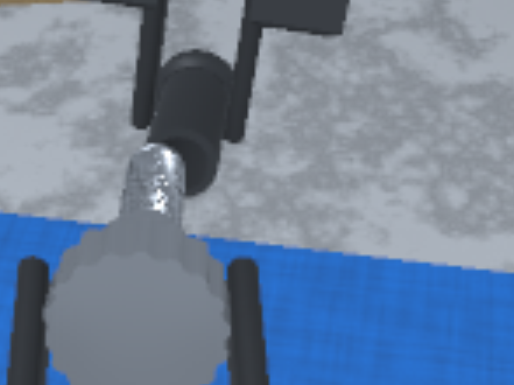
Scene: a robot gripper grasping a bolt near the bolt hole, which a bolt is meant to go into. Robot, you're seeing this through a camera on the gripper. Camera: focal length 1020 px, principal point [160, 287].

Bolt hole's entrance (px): [179, 164]
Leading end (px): [156, 170]
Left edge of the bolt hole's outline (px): [151, 157]
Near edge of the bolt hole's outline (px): [186, 138]
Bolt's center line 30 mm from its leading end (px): [142, 285]
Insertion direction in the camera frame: [0.12, -0.54, 0.84]
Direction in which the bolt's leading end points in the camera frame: [0.05, -0.51, 0.86]
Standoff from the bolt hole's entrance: 10.8 mm
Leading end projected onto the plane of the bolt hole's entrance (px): [165, 137]
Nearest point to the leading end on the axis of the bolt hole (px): [171, 198]

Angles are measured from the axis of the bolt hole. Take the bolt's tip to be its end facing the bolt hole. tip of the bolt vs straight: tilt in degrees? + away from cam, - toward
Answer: +3°

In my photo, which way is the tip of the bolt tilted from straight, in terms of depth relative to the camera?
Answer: Away from the camera

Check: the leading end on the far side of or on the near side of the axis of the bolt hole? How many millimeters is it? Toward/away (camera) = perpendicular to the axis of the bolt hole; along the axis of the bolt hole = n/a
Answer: Near side, 3.6 mm

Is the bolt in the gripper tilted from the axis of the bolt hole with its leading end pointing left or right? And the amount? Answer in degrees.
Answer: Left, 3°

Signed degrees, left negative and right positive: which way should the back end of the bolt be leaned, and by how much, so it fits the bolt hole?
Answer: -3°
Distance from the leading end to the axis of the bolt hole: 4.7 mm
